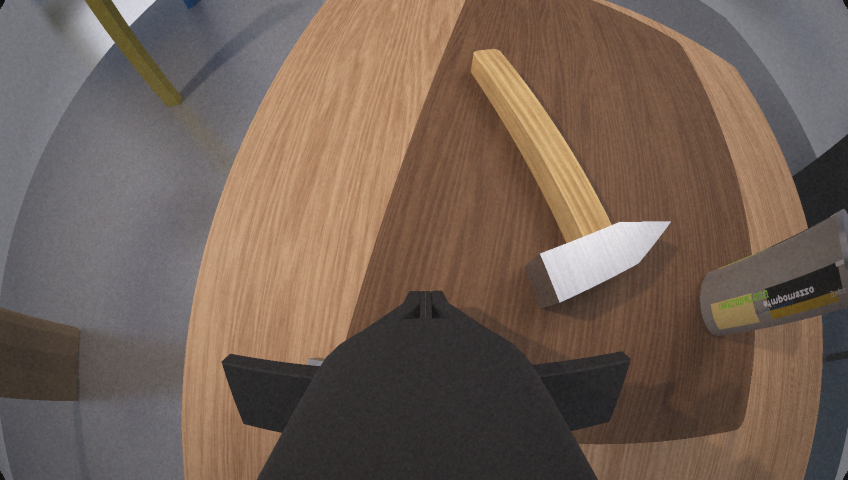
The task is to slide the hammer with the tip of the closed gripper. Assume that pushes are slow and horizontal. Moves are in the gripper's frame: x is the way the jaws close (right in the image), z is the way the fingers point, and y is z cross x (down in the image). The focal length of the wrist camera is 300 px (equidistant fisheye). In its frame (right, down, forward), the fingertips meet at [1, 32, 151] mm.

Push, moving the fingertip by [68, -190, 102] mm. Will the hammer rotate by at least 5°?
Yes.

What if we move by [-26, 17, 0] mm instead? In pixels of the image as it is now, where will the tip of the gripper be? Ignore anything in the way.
[377, 332]

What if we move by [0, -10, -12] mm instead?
[425, 292]
